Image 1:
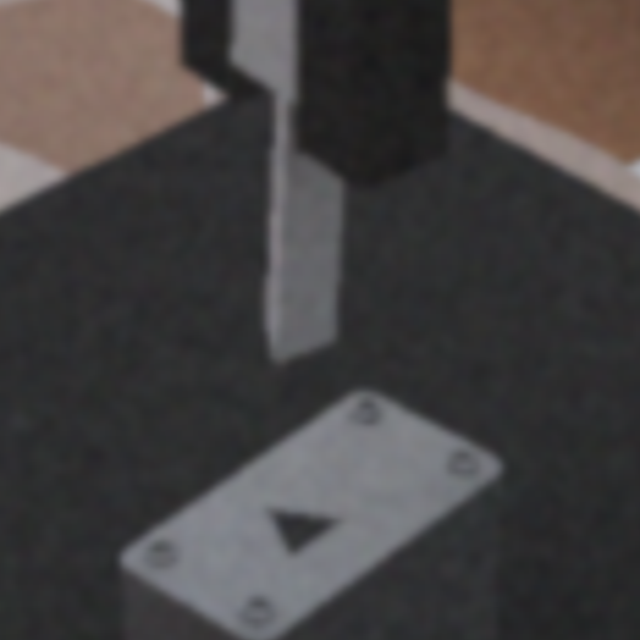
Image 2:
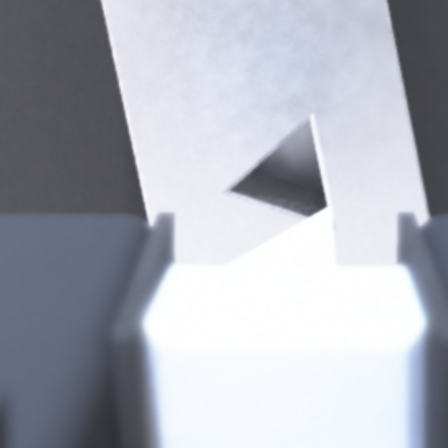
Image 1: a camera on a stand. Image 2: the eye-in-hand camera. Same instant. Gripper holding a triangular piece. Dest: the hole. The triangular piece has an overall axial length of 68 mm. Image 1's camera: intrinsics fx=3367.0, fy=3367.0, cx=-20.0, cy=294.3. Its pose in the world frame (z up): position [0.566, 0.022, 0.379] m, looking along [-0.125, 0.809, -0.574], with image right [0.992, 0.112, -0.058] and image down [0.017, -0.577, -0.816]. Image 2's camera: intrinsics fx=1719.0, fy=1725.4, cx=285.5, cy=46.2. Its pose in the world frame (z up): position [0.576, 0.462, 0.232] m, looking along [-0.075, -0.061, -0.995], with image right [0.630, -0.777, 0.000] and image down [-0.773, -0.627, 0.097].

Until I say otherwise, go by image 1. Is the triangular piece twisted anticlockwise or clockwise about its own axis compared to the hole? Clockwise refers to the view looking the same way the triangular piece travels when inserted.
Clockwise
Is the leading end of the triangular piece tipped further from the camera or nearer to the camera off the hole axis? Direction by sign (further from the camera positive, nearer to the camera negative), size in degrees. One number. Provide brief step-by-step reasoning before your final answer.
If it were straight, the triangular piece would be seen about 54° from end-on
It's seen about 57° from end-on
Its rear end leans 57 - 54 = 3° further from the camera, so its leading end points nearer to the camera
Answer: -3
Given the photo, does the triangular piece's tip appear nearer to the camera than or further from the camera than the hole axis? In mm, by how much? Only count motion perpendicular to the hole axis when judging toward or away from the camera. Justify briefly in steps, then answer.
Leading end at (292, 343), hole at (301, 525)
Gap along the axis ≈ 36.8 mm
Pushed straight in, it lands at (293, 530)
Its miss has a component of 5.2 px nearer to the camera
Scale that way ≈ 3.98 px/mm
Offset = 5.2 / 3.98 = 1.3 mm
Answer: Nearer, 1.3 mm
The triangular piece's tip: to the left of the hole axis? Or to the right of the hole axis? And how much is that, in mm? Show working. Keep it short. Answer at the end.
Leading end at (292, 343), hole at (301, 525)
Gap along the axis ≈ 36.8 mm
Pushed straight in, it lands at (293, 530)
Its miss has a component of 7.8 px to the left
Scale that way ≈ 6.31 px/mm
Offset = 7.8 / 6.31 = 1.2 mm
Answer: Left, 1.2 mm
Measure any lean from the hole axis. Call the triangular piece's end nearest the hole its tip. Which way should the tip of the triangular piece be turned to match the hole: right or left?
Right
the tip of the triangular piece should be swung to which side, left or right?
right
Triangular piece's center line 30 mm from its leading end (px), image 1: (300, 174)
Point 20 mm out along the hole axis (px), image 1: (300, 426)
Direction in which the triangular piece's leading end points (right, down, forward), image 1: [0.01, 0.84, 0.54]
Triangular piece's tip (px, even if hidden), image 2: (294, 266)
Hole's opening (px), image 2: (290, 179)
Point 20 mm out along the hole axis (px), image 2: (290, 213)
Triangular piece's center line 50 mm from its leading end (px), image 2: (287, 391)
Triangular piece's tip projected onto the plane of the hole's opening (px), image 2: (292, 194)
